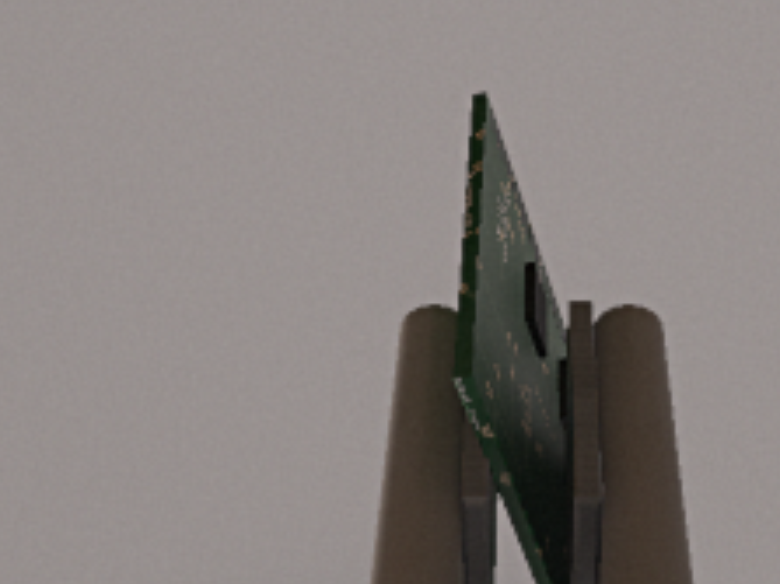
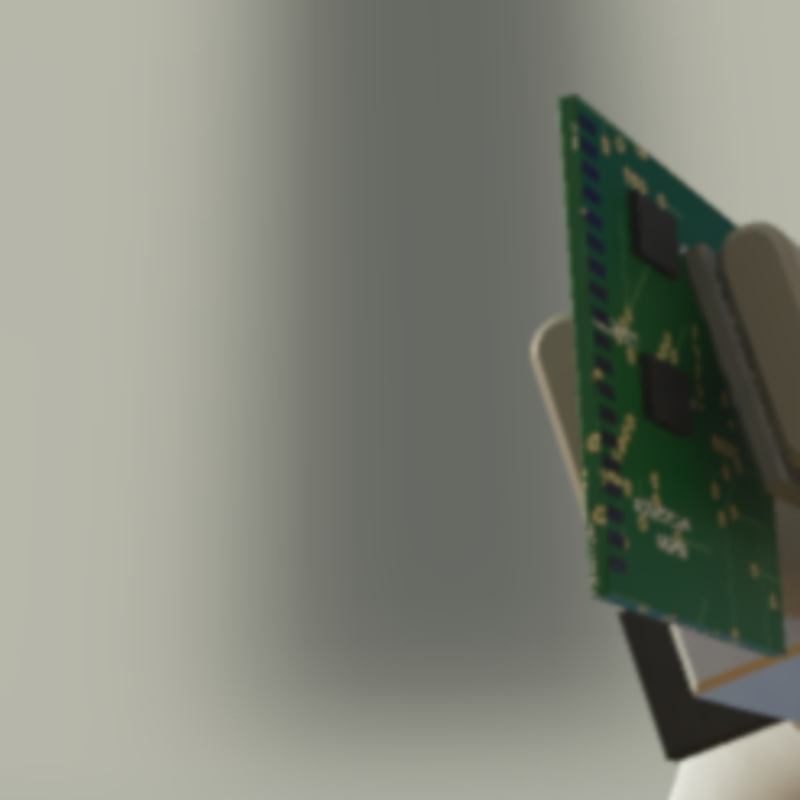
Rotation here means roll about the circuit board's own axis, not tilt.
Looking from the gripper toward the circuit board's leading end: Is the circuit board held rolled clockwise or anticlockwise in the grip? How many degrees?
anticlockwise, 15 degrees
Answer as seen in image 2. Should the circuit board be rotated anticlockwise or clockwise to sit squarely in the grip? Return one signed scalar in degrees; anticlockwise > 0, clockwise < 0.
15
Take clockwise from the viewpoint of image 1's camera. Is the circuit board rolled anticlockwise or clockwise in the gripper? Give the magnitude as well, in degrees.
anticlockwise, 15 degrees
